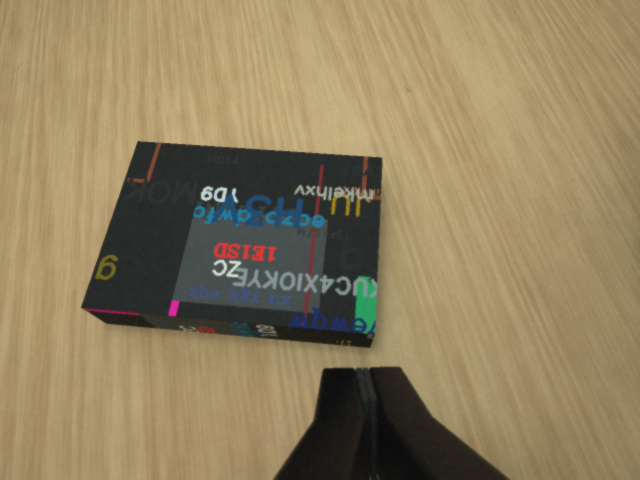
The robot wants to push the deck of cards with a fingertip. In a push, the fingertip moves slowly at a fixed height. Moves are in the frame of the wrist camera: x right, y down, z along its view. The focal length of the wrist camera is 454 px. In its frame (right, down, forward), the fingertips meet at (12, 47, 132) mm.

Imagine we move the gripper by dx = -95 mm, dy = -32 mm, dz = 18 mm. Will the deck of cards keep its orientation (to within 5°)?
No
